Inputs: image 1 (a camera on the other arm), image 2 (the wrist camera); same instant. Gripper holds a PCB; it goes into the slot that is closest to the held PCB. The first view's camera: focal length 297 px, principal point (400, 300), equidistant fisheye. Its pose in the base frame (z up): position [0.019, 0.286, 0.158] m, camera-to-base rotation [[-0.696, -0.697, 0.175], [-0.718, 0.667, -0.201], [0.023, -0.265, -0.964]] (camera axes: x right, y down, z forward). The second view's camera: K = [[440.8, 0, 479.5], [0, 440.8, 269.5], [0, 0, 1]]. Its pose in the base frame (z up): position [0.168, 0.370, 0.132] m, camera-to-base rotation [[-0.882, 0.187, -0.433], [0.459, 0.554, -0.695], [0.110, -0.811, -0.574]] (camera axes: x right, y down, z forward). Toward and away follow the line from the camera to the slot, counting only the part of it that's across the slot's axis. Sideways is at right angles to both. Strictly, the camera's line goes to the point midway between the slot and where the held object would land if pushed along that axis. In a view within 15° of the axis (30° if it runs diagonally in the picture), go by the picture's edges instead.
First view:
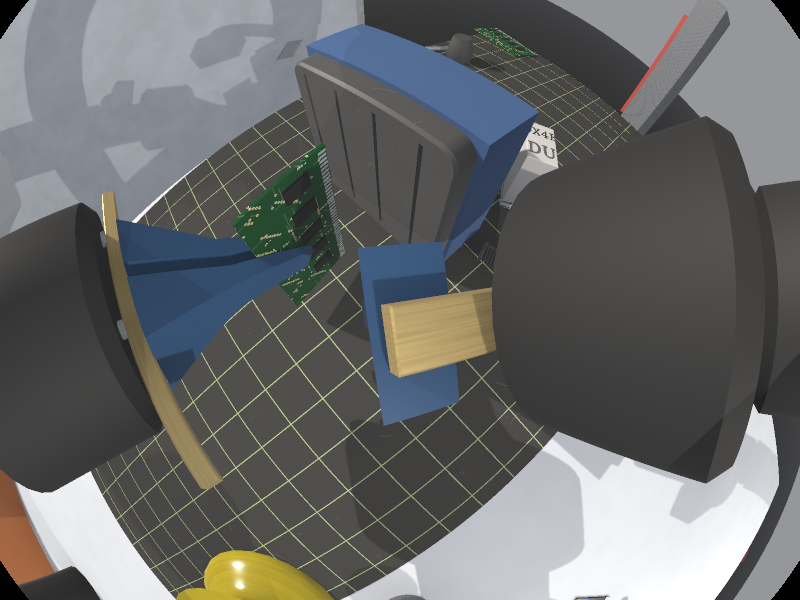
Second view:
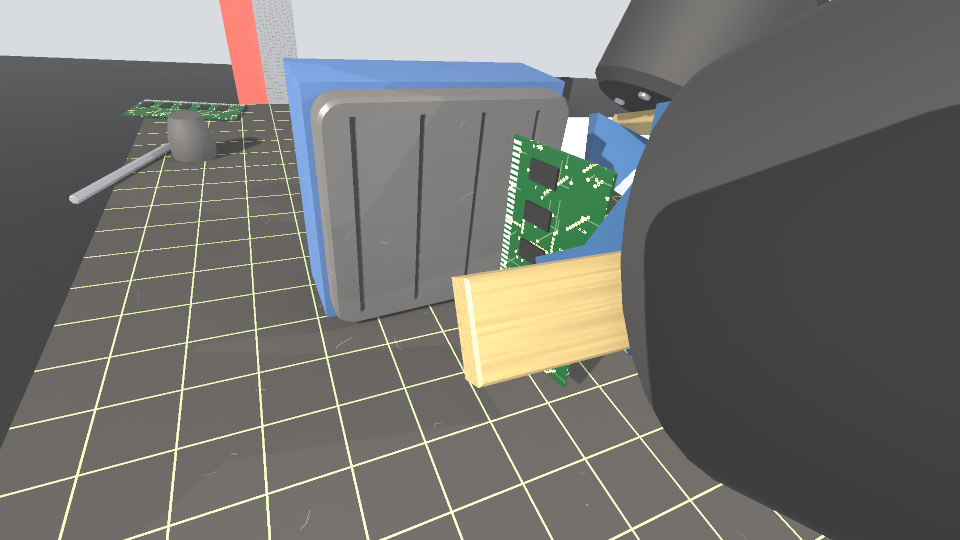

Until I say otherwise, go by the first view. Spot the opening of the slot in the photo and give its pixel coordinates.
(377, 178)

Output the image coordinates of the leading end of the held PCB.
(336, 210)

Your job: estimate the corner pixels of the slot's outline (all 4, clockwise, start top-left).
(371, 114), (375, 117), (381, 221), (379, 219)

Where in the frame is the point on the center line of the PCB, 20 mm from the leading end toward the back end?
(304, 241)

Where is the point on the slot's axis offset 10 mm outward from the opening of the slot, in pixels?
(361, 190)

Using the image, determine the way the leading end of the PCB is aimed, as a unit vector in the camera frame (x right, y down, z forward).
[0.59, -0.75, 0.30]

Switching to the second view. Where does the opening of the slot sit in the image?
(473, 211)

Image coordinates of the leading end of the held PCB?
(503, 242)

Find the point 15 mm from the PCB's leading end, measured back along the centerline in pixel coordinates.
(531, 260)

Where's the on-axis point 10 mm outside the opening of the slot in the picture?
(484, 223)

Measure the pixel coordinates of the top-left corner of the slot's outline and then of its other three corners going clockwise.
(481, 116), (486, 116), (466, 285), (462, 286)

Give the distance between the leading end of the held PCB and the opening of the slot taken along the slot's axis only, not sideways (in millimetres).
24.8 mm

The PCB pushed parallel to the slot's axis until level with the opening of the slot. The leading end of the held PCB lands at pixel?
(473, 211)

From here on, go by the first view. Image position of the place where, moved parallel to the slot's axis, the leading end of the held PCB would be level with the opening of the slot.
(377, 178)

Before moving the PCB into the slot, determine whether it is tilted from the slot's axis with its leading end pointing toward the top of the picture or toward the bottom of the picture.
up

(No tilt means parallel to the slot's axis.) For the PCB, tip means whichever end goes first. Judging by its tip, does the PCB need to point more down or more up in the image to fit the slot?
down

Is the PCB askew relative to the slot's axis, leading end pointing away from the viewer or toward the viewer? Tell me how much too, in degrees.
away, 9°

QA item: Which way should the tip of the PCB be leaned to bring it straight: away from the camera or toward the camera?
The tip should be leaned 9° toward the camera.
